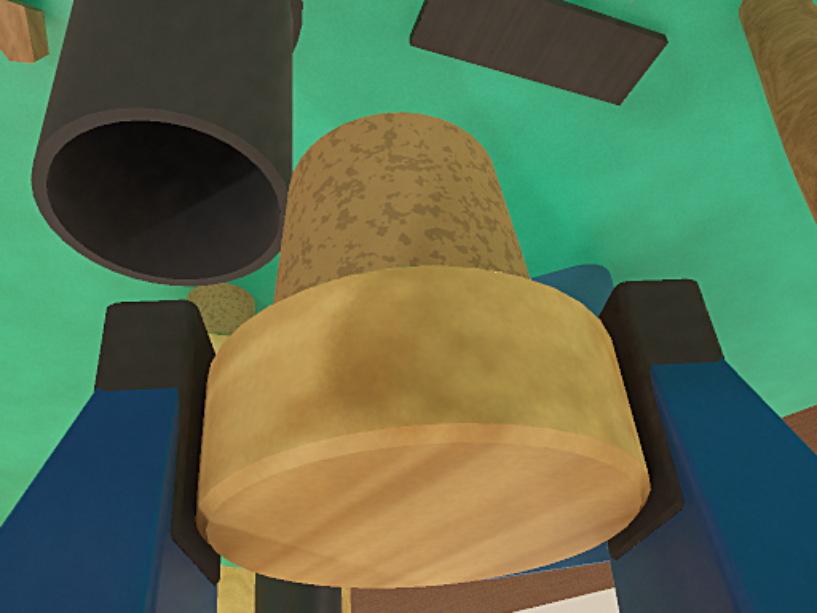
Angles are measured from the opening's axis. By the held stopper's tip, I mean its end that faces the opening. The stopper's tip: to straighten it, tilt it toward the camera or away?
Toward, by 2°.
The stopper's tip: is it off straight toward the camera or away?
Away, by 2°.
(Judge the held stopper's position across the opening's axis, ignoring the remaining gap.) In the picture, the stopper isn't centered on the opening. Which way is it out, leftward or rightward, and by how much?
Rightward, 29.6 mm
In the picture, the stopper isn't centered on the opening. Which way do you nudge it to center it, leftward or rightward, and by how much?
Leftward, 29.6 mm
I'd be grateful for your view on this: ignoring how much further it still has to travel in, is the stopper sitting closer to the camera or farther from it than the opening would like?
closer
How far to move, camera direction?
10.8 mm away from the camera.
